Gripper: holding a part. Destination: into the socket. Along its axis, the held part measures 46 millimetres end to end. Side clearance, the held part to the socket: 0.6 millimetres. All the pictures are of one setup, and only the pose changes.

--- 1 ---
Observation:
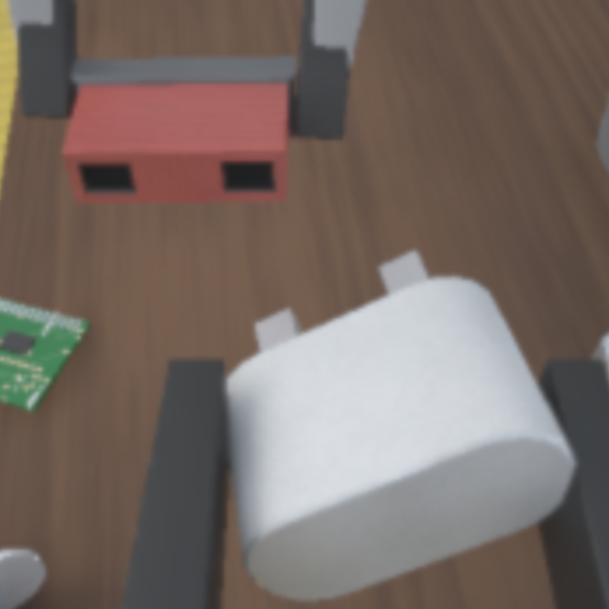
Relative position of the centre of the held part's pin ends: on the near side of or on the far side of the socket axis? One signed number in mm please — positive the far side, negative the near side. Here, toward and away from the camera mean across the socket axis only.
12.8
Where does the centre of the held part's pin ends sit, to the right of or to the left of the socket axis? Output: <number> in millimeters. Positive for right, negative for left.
26.1
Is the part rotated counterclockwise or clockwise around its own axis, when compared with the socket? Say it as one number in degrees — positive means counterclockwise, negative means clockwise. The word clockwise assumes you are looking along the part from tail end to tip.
23
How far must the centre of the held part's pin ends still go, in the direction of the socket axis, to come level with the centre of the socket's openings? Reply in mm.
10.8 mm

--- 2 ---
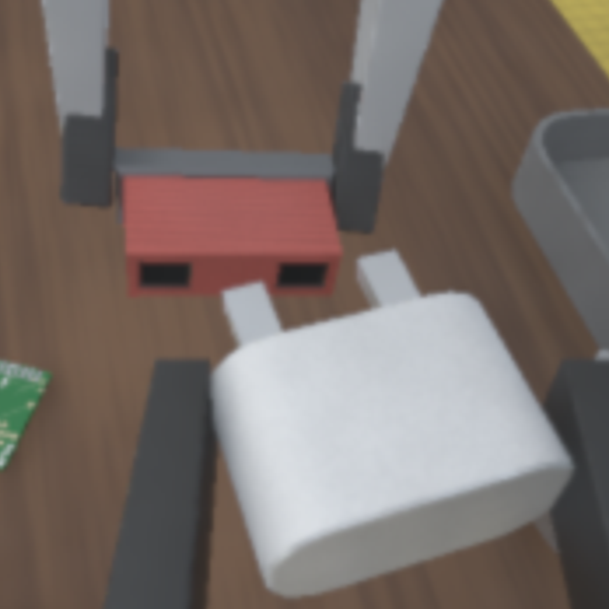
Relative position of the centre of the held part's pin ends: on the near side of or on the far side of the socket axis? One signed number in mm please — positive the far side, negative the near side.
-0.4
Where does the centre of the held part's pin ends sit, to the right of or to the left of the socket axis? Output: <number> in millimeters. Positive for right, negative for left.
11.6
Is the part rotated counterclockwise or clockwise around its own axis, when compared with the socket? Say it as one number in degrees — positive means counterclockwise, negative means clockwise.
8
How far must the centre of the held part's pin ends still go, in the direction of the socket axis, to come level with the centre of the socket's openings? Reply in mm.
3.3 mm

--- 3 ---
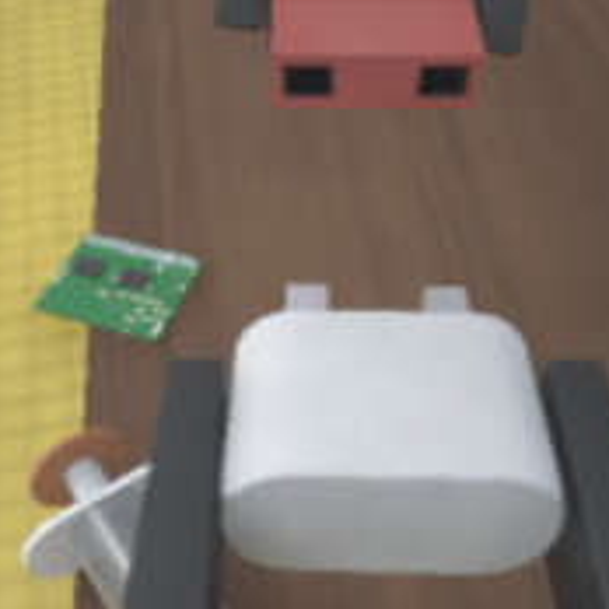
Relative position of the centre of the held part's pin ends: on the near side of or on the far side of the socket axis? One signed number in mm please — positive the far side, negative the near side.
19.8
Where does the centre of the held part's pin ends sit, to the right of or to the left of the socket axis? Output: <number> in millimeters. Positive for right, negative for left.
-3.3
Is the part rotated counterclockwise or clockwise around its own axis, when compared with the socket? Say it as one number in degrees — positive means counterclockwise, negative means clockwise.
0
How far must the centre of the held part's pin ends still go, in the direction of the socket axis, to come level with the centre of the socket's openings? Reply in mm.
28.1 mm

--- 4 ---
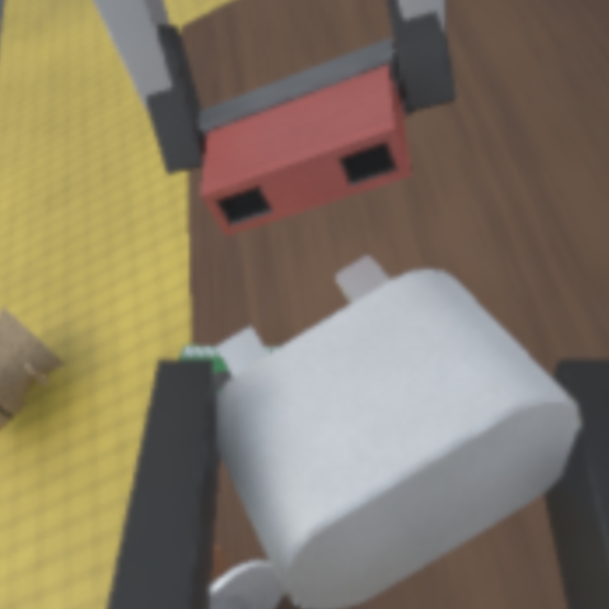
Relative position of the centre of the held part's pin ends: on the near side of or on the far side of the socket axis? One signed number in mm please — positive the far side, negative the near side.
10.4
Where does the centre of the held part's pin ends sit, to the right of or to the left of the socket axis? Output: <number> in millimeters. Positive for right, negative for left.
-1.3
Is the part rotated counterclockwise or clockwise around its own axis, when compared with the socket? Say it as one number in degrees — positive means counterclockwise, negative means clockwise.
-2
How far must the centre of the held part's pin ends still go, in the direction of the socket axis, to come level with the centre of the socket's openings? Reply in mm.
17.5 mm

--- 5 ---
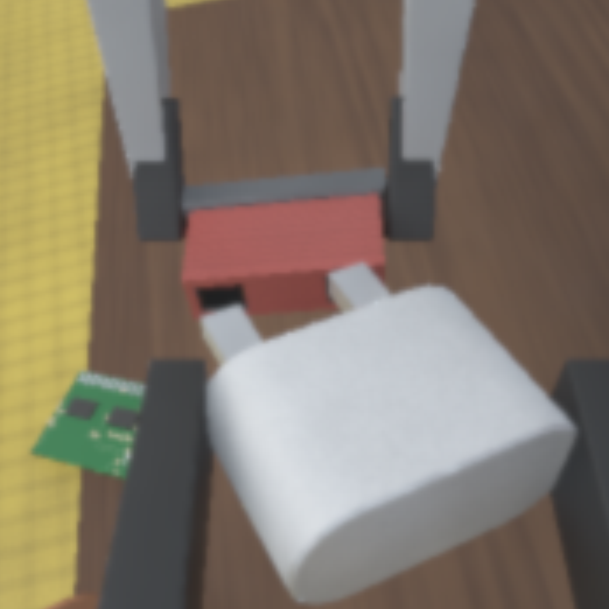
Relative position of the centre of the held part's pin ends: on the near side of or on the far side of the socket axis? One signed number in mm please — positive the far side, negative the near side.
-5.5
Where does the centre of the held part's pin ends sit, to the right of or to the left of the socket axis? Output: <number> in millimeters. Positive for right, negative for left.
-0.3
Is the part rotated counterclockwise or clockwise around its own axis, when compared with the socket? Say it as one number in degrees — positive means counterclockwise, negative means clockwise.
-6
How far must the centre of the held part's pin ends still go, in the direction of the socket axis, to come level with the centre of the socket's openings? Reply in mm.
6.3 mm

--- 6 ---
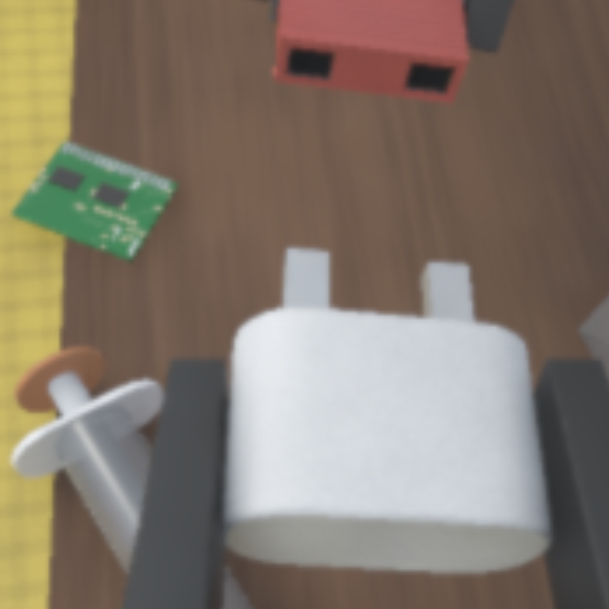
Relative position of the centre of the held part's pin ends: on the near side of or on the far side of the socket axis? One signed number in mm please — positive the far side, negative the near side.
0.1
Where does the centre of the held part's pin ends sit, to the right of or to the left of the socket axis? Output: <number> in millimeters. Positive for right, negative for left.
-0.1
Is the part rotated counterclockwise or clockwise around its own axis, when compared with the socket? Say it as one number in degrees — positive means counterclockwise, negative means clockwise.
0
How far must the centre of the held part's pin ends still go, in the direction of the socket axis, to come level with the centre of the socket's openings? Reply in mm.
43.4 mm

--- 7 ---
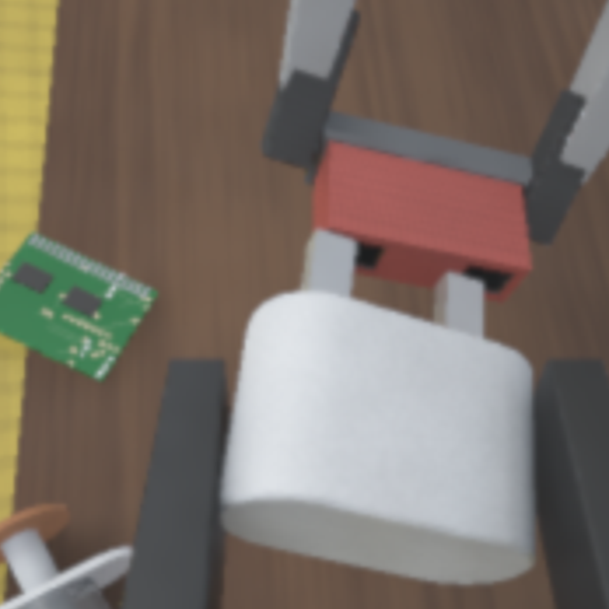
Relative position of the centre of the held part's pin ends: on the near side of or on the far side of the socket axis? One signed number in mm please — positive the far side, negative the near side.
-3.7
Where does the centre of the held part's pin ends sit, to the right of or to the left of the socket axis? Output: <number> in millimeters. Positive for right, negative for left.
-3.7
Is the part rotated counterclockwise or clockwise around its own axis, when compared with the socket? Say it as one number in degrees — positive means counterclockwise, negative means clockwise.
-5
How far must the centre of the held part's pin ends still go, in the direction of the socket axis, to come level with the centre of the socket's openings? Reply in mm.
1.6 mm

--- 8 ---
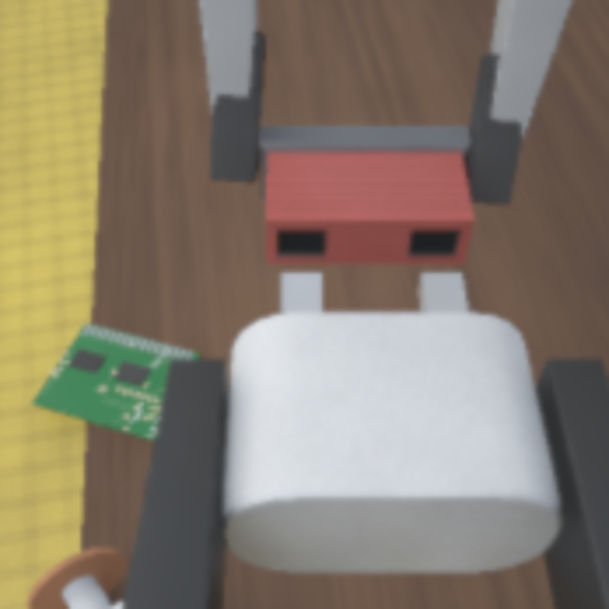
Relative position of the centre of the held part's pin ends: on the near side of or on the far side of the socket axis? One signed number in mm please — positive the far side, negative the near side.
0.0
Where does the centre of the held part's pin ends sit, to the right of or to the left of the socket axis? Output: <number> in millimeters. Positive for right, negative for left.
0.0
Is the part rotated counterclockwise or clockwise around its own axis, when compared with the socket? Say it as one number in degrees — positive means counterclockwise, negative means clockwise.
0
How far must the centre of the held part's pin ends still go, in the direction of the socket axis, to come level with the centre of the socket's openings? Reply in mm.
8.4 mm
